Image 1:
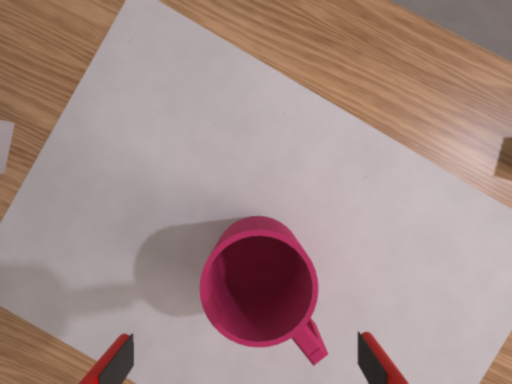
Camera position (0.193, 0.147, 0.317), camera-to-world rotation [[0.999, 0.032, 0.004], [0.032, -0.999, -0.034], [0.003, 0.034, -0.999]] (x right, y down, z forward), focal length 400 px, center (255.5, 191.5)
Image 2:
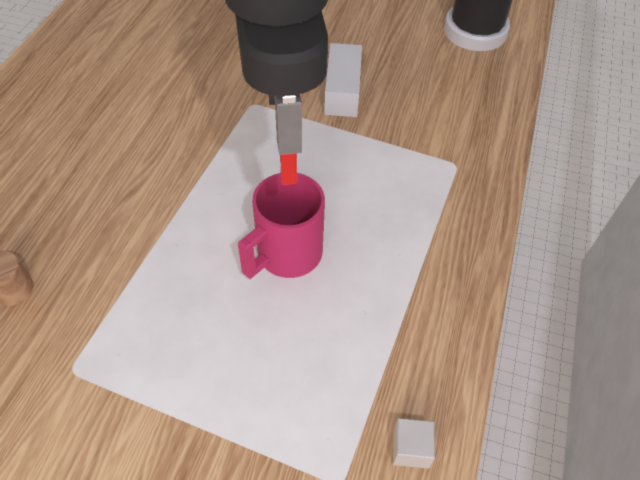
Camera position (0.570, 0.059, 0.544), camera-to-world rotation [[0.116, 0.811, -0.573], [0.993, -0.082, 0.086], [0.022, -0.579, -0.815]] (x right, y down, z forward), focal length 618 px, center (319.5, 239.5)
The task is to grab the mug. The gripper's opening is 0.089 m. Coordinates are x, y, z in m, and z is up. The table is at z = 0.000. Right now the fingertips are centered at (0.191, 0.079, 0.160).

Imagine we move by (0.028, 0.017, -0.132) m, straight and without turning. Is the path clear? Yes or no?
No

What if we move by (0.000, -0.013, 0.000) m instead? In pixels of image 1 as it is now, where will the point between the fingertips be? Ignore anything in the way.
(244, 379)

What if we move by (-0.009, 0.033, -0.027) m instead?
(229, 253)

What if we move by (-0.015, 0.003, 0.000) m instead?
(207, 340)

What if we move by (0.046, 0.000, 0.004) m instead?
(362, 356)

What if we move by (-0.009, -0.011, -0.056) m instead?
(231, 324)

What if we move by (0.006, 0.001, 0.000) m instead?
(260, 346)

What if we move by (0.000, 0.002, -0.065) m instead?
(248, 296)
